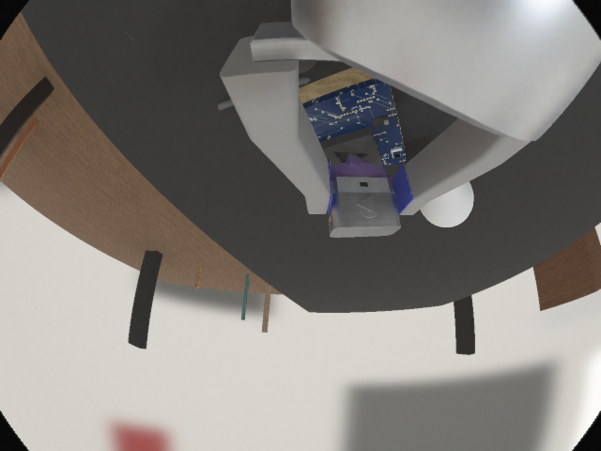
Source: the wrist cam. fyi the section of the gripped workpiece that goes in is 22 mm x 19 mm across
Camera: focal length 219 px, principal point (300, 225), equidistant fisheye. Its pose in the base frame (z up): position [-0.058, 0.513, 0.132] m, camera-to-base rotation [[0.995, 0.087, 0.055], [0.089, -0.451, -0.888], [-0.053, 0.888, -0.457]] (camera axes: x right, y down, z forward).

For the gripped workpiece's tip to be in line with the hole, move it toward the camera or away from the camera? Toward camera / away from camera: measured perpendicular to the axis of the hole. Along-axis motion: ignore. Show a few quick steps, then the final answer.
Tip at (354, 160), hole at (350, 159)
Gap along the axis ≈ 19.6 mm
Pushed straight in, it lands at (350, 136)
Its miss has a component of 22.2 px toward the camera
Scale that way ≈ 0.93 px/mm
Offset = 22.2 / 0.93 = 23.9 mm
Final answer: away

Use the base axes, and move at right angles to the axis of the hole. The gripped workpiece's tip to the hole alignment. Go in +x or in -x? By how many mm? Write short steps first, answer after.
Move right ≈ -2.7 mm, along [0.93, 0.38, -0.03]
Move away from the camera ≈ 24.0 mm, along [0.37, -0.92, -0.12]
x: -2.7 × 0.93 + 24.0 × 0.37 = 6.4 mm
Final answer: +x, 6.4 mm

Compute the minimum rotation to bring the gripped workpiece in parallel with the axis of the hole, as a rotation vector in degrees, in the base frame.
[-2, -1, 0]

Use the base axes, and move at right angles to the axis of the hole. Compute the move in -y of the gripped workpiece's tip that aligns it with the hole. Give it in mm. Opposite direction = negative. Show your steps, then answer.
Move right ≈ -2.7 mm, along [0.93, 0.38, -0.03]
Move away from the camera ≈ 24.0 mm, along [0.37, -0.92, -0.12]
y: -2.7 × 0.38 + 24.0 × -0.92 = -23.1 mm
Final answer: 23.1

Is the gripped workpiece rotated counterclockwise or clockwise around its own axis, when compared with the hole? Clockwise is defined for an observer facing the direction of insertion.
clockwise

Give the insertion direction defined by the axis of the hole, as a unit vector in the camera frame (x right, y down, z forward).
[-0.01, -0.93, 0.36]
